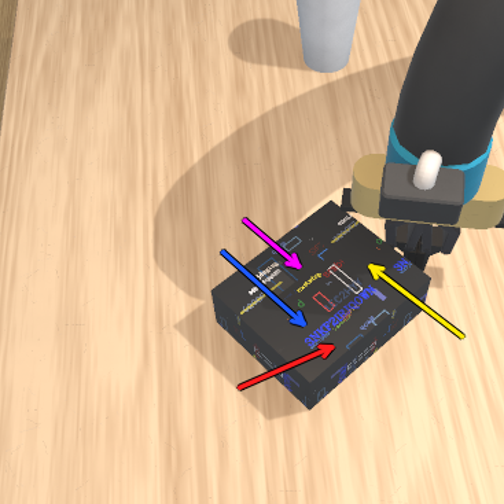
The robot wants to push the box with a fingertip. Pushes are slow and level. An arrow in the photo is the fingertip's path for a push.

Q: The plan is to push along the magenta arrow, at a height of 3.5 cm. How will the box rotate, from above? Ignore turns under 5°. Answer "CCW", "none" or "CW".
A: none
